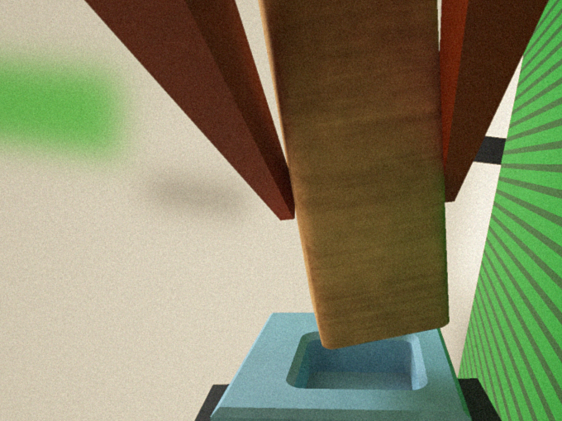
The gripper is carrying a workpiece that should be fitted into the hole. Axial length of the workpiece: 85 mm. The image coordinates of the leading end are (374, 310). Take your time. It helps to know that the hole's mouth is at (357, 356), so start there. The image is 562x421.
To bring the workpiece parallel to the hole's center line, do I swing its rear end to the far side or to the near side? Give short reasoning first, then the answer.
If it were straight, the workpiece would be seen about 70° from end-on
It's seen about 62° from end-on
Its rear end leans 70 - 62 = 8° to the near side, so its leading end points to the far side
Final answer: Far side

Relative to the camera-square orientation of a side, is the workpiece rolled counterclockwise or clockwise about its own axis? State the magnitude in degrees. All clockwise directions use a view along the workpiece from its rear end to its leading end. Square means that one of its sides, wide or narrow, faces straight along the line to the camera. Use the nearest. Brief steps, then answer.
Across its leading end, its midline runs from (319, 321) to (428, 299)
Square to the camera, that would run from (318, 316) to (431, 304)
So it's rolled about 10° counterclockwise
Final answer: Counterclockwise, 10 degrees

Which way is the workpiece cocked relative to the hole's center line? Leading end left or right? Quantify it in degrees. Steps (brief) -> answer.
Leading end at (374, 310)
50 mm back along its center line: (350, 103)
If it were straight, that would be at (375, 101)
The difference has a component of 24.3 px left
At about 4.59 px/mm, that's 24.3 / 4.59 = 5.3 mm
Its rear end leans asin(5.3 / 50) = 6° that way, so its leading end points right
Final answer: Right, 6 degrees

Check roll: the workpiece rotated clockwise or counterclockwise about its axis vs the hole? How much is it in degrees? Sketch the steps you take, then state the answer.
Across its leading end, its midline runs from (319, 321) to (428, 299)
Matched to the hole, that would run from (318, 315) to (431, 305)
So it's rolled about 13° counterclockwise
Final answer: Counterclockwise, 13 degrees

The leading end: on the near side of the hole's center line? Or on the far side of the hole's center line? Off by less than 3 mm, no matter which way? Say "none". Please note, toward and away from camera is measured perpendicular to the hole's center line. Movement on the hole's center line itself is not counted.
Near side

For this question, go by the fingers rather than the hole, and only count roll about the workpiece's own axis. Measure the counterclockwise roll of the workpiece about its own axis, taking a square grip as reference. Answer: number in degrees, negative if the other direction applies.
13

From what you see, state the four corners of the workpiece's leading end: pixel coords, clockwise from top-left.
(312, 297), (412, 278), (449, 326), (326, 351)

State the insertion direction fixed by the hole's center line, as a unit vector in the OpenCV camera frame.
[0.01, 0.95, 0.30]

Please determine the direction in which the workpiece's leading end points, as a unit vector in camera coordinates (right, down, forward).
[0.13, 0.90, 0.43]

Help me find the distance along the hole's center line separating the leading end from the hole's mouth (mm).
15.1 mm

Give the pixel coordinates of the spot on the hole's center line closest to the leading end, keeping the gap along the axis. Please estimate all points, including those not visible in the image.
(357, 305)

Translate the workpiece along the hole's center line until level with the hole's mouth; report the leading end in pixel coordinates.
(374, 363)
